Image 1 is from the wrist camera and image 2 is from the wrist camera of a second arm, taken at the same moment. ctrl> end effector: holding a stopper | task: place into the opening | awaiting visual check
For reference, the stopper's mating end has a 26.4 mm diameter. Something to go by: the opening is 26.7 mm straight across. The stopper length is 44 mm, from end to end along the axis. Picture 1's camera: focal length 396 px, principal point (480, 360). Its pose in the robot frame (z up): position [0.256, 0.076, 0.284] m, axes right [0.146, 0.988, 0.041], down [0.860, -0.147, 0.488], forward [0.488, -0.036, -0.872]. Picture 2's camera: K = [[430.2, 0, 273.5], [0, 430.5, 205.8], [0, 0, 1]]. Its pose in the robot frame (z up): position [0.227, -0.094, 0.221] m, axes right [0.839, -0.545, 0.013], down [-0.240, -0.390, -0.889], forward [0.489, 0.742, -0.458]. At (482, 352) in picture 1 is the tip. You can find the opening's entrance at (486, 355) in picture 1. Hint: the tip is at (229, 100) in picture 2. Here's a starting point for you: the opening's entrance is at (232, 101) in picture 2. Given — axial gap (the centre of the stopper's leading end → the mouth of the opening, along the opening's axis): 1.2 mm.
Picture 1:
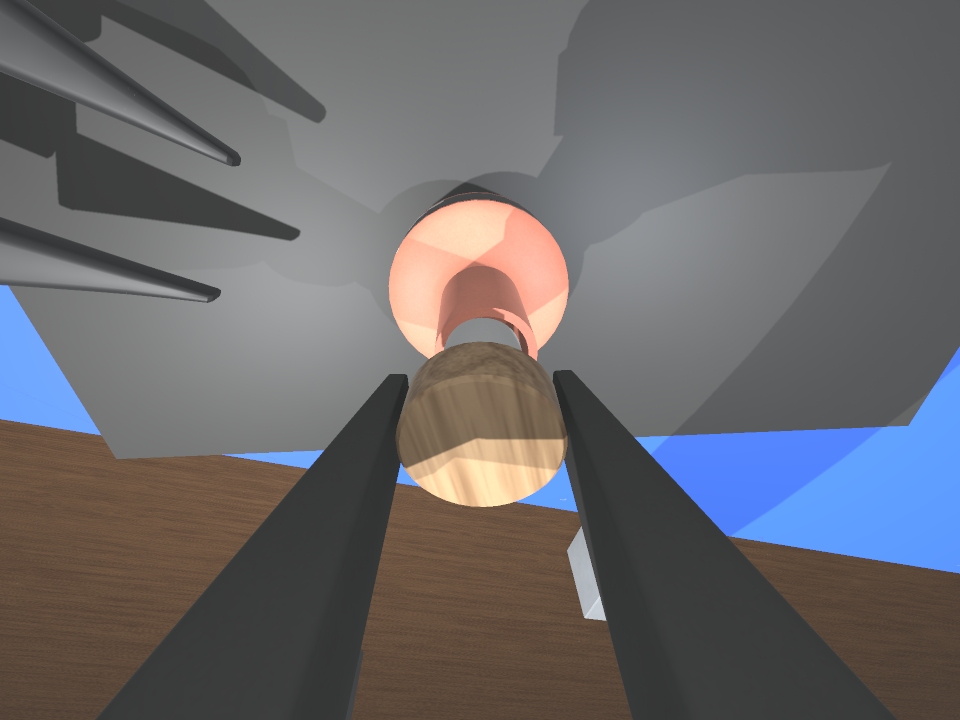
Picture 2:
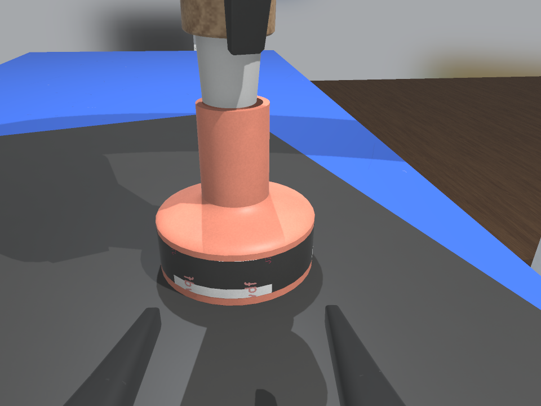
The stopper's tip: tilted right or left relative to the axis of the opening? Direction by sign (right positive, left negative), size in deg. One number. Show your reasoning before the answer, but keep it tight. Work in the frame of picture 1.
Tip at (482, 352)
30 mm back along its center line: (481, 411)
If it were straight, that would be at (488, 410)
The difference has a component of 6.8 px left
At about 4.1 px/mm, that's 6.8 / 4.1 = 1.7 mm
Its back end leans asin(1.7 / 30) = 3° that way, so its tip points right
So: 3
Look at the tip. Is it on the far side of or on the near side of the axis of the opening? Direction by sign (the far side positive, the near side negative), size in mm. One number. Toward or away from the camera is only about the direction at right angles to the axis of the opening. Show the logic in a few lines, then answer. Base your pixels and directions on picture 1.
Picture 1: tip at (482, 352), opening at (486, 355)
Picture 2: tip at (229, 100), opening at (232, 101)
Let g be the gap along the axis, d the offset away from picture 1's camera, and s the offset to the right in picture 1
s ≈ -0.9 mm
In picture 1 it looks -1.1 mm out along the axis: 0.48 g + 0.88 d + 0.01 s = -1.1
In picture 2 it looks 0.8 mm out along the axis: 0.97 g + 0.1 d + 0.21 s = 0.8
Solving: g = 1.2 mm, d = -1.9 mm
So: -1.9
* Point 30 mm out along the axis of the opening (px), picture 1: (492, 413)
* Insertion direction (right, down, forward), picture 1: [-0.04, -0.49, 0.87]
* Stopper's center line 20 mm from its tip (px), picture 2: (229, 51)
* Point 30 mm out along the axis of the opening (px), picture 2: (230, 28)
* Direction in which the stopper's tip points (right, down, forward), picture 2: [-0.04, 0.87, 0.50]
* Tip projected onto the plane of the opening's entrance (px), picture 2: (229, 102)
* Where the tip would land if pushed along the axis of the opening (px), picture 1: (482, 350)
